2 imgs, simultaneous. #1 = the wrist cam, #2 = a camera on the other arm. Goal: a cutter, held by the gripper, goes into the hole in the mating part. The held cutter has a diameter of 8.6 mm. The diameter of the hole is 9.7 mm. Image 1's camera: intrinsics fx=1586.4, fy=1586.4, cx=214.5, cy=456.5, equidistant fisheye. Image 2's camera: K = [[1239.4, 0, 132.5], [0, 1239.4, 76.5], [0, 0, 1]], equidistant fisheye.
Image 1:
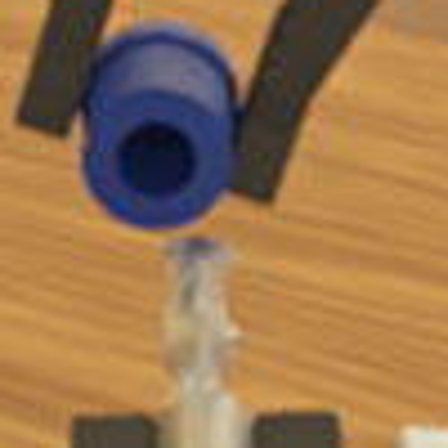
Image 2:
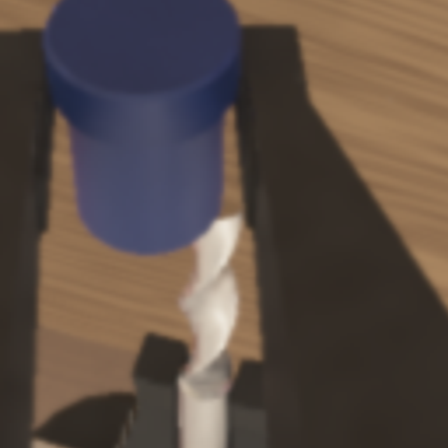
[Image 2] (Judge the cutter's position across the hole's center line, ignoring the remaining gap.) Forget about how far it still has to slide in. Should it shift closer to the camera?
Yes
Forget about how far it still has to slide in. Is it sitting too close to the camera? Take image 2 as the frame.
No
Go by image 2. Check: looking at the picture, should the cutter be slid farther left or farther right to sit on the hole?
Farther left
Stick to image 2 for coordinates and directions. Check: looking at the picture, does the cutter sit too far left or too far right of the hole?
Too far right
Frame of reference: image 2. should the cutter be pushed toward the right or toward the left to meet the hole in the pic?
toward the left
